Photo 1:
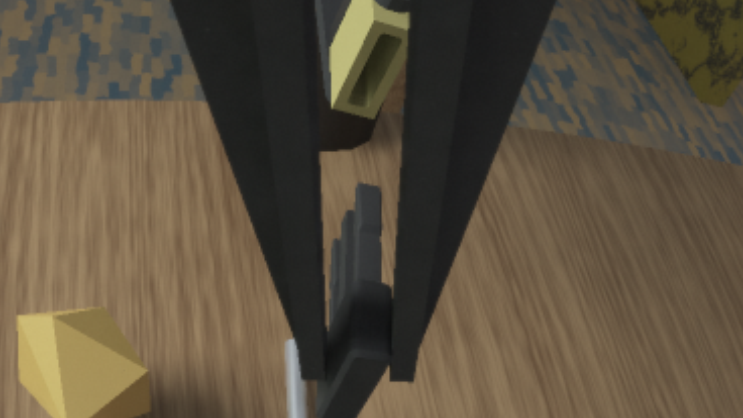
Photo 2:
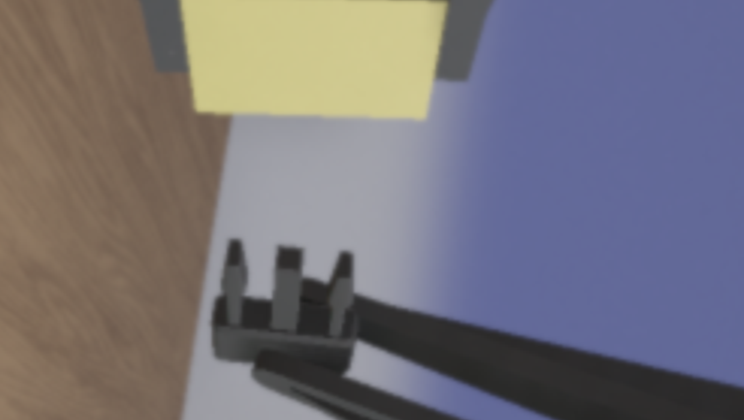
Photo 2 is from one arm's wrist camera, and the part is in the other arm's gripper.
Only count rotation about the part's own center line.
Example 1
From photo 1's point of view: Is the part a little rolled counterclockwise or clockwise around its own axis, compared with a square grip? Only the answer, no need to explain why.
clockwise
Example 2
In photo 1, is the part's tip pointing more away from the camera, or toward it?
away
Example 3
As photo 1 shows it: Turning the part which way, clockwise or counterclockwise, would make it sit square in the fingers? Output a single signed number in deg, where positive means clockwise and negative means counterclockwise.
-16
